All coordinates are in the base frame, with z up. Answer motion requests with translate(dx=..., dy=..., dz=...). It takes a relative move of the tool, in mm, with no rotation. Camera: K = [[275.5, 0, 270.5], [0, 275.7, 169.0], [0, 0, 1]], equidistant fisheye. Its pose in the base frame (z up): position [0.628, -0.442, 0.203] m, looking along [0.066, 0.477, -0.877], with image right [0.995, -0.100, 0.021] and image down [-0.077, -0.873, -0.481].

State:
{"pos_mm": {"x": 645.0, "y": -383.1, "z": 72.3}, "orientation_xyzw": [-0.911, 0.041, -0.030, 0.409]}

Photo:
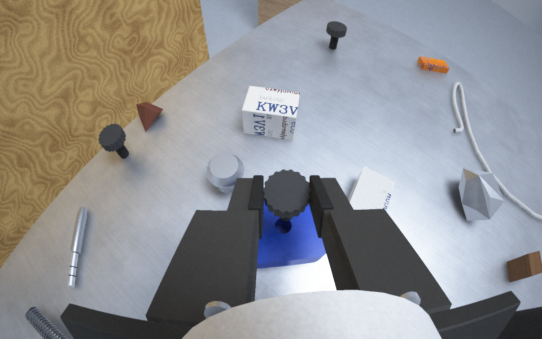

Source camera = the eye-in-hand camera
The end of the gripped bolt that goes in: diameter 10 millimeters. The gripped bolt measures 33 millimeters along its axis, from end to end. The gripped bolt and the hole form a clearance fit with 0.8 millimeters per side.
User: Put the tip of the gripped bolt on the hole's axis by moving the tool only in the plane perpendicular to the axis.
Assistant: translate(dx=-0.5, dy=-0.9, dz=0.0)
